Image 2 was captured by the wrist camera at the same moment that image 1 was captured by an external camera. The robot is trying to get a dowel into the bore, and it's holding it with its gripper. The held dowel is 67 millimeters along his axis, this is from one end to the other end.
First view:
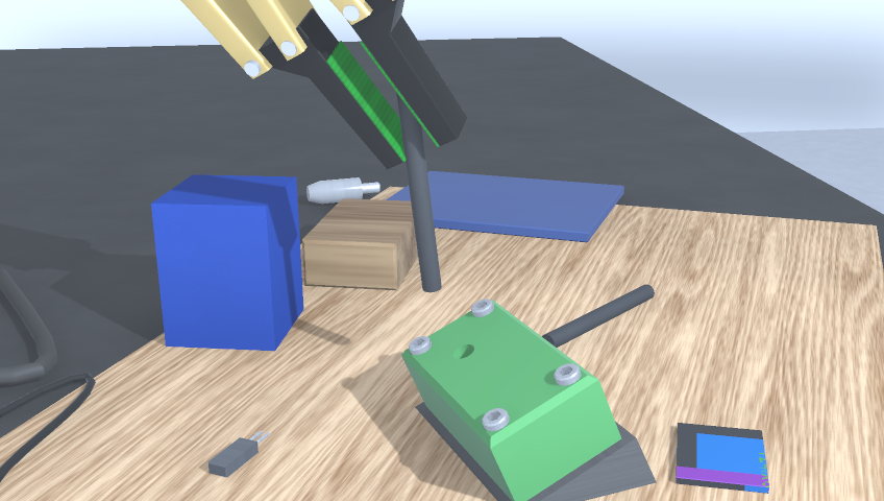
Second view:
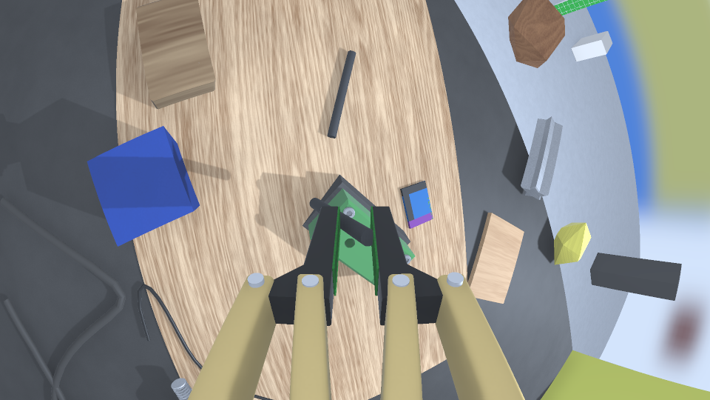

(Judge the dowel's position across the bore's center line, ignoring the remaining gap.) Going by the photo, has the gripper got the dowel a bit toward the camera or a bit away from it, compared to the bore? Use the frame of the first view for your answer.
A bit away from the camera, 35.1 mm.
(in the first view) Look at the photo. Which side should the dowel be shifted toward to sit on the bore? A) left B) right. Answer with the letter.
B
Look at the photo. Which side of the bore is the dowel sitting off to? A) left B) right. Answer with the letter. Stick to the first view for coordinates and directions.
A
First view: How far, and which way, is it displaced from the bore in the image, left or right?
0.8 mm left
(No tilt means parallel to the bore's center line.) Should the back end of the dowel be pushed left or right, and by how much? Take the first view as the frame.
Left, 15°
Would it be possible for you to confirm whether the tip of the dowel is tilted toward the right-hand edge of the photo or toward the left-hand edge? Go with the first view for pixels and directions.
It is tilted toward the left-hand edge.
